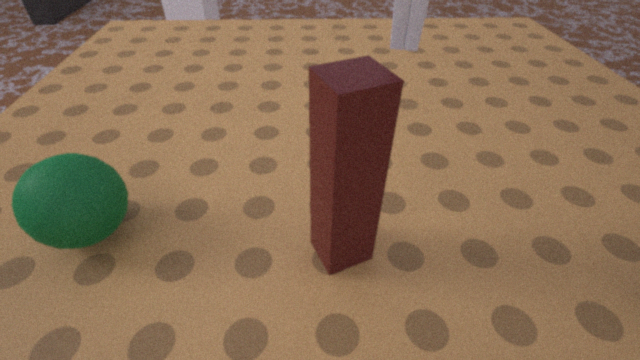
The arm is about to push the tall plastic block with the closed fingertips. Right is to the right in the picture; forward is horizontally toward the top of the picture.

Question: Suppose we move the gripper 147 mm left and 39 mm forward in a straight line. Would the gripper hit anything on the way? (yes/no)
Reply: no
